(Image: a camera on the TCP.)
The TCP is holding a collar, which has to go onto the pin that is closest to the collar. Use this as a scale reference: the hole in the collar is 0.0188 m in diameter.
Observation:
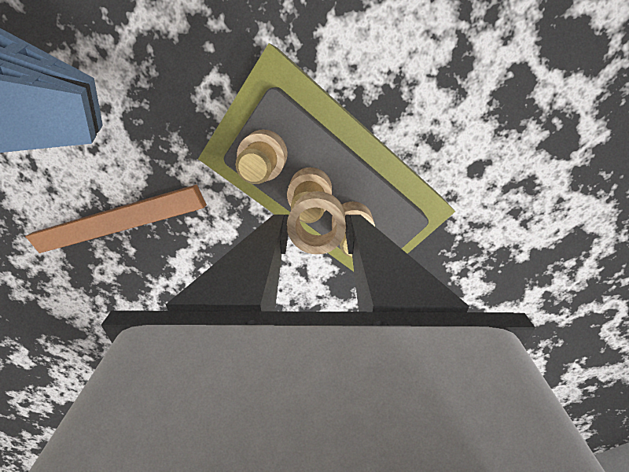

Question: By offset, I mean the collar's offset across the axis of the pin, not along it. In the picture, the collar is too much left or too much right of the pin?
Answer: Too much right

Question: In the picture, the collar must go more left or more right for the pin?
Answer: More left

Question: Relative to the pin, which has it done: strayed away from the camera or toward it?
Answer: toward

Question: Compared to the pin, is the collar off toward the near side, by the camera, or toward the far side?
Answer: Toward the near side, 1.6 mm.

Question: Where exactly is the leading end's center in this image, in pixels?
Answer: (318, 217)

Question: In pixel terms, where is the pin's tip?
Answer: (307, 209)

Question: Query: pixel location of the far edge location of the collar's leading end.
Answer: (314, 242)

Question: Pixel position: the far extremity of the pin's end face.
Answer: (306, 221)

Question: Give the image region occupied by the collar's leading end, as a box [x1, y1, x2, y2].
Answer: [291, 191, 345, 242]

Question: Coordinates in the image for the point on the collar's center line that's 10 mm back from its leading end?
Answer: (316, 224)

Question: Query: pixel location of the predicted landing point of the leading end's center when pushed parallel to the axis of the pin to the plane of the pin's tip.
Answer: (318, 207)
